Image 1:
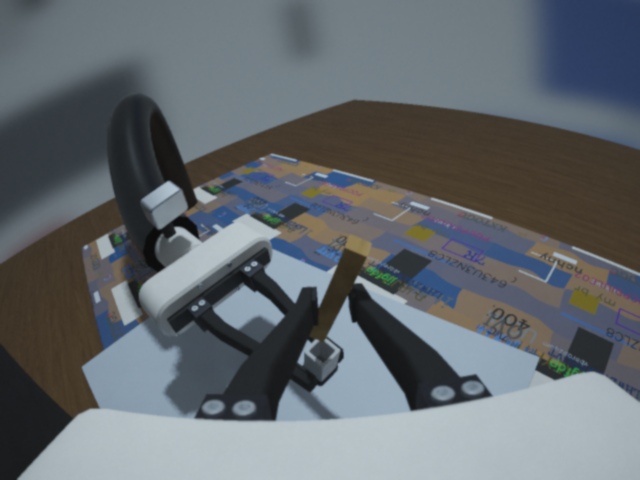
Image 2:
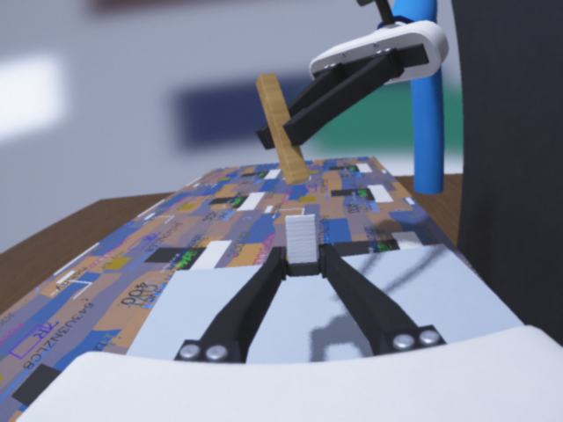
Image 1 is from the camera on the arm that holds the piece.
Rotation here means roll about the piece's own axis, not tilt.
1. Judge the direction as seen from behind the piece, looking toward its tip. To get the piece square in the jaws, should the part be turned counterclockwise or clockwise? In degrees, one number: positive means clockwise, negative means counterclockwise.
-20.1
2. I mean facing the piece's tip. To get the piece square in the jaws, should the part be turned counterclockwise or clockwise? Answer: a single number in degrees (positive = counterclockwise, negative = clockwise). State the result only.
-20.1
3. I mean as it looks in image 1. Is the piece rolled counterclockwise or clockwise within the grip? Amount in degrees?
Clockwise, 20.1 degrees
